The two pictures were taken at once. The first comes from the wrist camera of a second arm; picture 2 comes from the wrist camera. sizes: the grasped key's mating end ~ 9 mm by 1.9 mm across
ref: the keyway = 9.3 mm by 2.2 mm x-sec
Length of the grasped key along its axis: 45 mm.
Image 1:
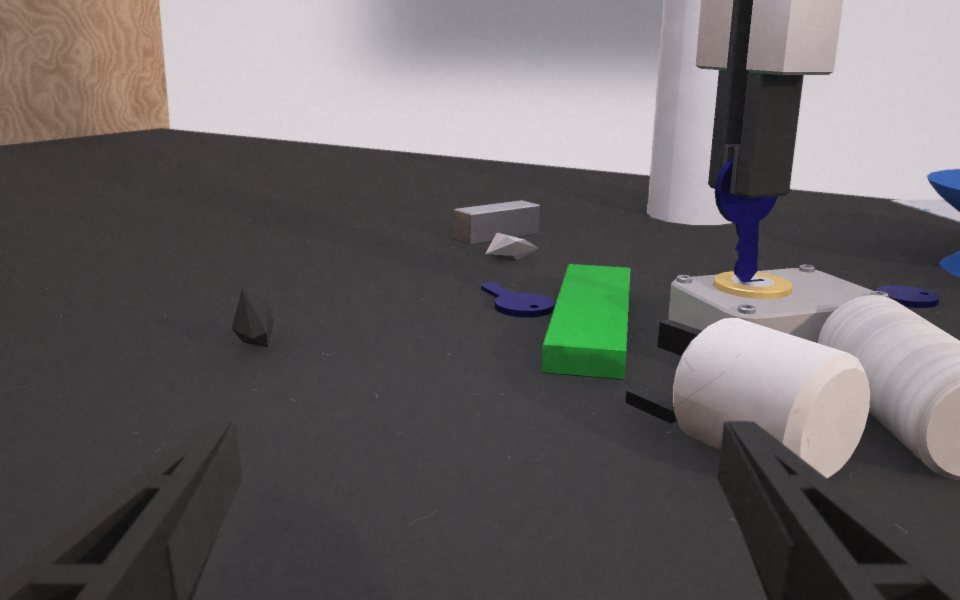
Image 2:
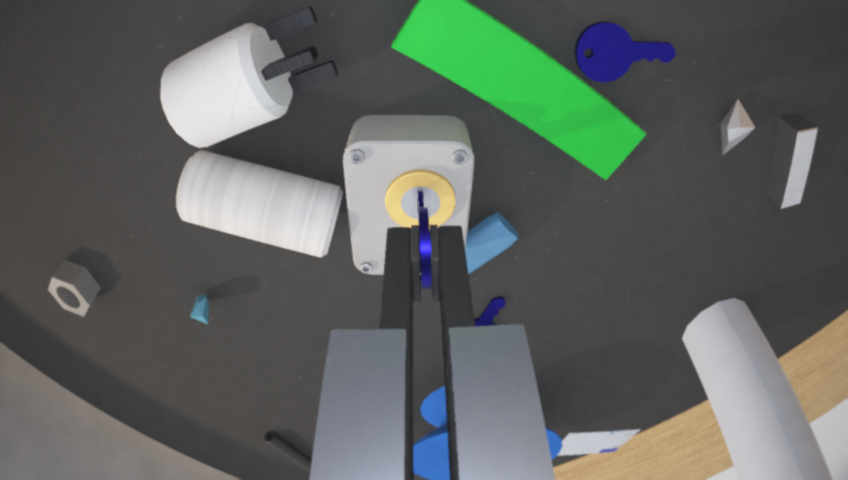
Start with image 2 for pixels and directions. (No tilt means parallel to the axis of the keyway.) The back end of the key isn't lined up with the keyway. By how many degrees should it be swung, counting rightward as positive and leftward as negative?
-2°

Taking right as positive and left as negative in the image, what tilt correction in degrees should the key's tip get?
2°

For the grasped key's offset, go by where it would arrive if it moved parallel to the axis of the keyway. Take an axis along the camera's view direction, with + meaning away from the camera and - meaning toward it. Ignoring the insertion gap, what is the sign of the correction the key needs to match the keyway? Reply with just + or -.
+

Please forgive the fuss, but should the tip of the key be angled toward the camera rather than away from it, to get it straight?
Yes

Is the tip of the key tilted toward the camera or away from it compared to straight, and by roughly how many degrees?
Away from the camera, 4°

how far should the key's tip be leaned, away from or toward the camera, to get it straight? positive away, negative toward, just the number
-4°
